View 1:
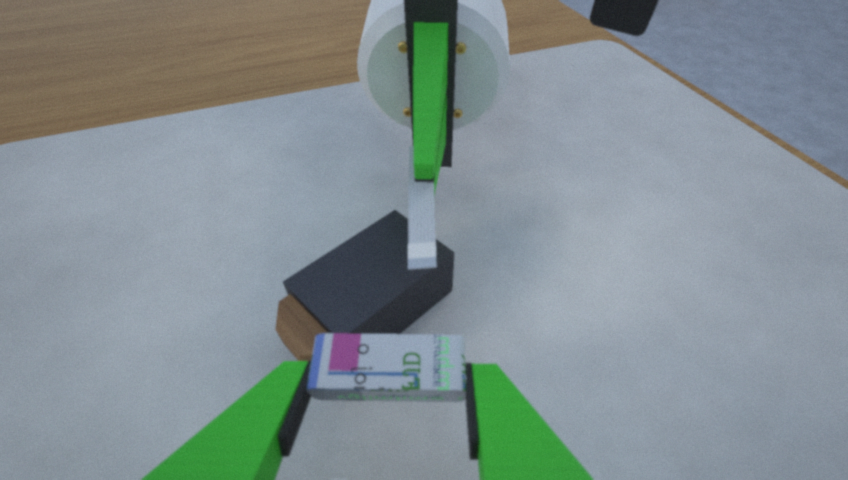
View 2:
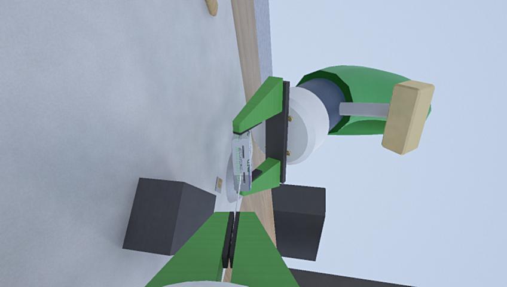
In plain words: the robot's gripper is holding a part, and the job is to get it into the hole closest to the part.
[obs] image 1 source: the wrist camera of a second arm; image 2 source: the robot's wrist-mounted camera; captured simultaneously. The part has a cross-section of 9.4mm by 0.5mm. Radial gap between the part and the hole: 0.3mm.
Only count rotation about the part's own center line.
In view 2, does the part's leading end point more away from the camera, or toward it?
Away

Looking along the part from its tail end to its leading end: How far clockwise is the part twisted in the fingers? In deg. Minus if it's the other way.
5.6
